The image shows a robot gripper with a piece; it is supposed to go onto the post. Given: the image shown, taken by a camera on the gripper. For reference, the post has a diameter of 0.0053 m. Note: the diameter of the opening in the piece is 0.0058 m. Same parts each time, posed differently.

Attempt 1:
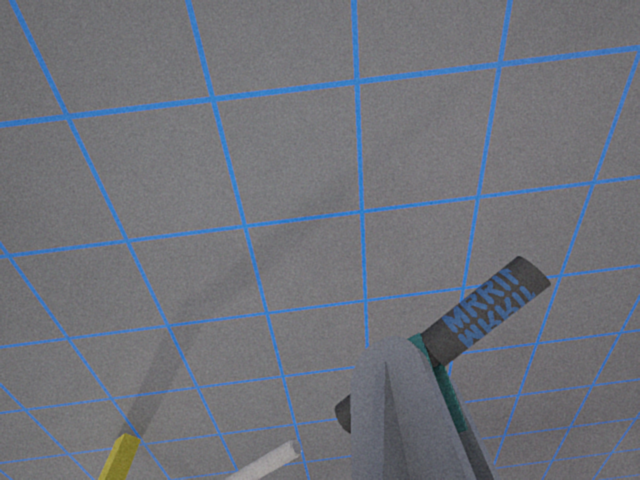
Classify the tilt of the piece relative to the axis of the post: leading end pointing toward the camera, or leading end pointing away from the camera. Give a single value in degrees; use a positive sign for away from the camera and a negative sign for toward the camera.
-5

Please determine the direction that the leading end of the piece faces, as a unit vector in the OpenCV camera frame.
[-0.72, 0.67, 0.16]

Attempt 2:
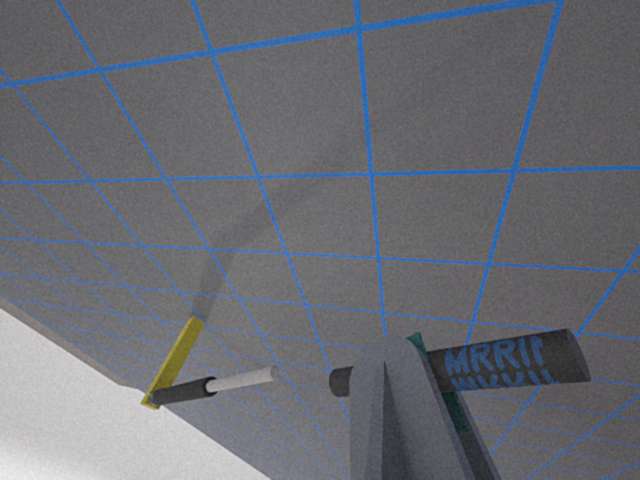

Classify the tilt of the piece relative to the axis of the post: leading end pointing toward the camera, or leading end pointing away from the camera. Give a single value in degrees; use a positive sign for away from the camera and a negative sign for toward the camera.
-2

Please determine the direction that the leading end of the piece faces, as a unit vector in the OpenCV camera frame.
[-0.69, 0.37, 0.62]

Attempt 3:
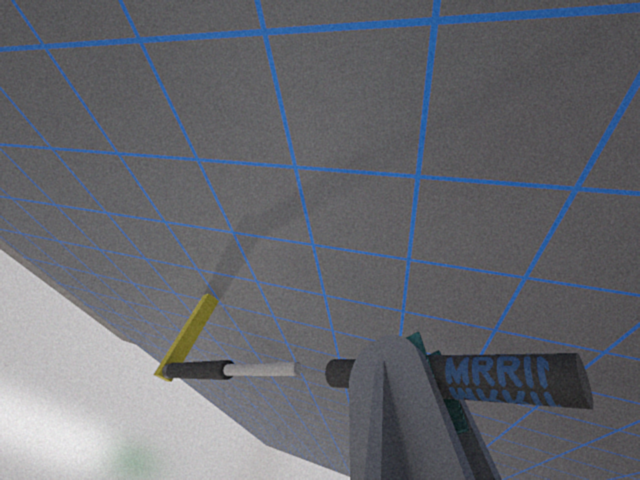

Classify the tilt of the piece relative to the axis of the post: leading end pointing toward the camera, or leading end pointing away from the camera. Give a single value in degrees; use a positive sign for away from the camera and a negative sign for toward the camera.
-2

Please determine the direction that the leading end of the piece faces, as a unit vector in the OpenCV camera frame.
[-0.71, 0.26, 0.66]

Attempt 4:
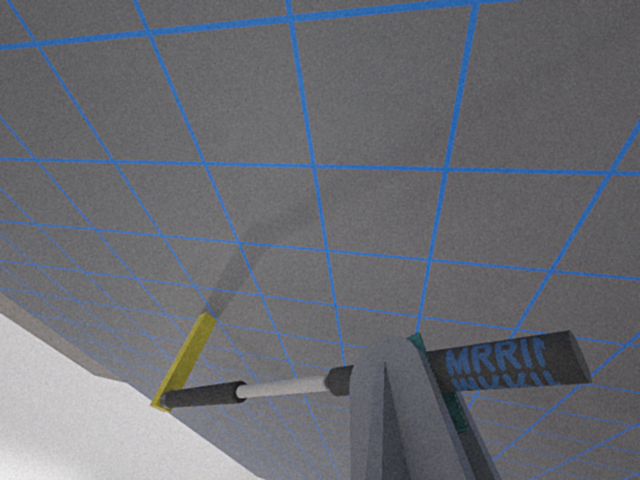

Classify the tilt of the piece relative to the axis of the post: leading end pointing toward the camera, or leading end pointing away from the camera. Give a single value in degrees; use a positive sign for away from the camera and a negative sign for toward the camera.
0

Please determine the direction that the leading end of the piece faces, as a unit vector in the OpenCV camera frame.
[-0.71, 0.36, 0.61]
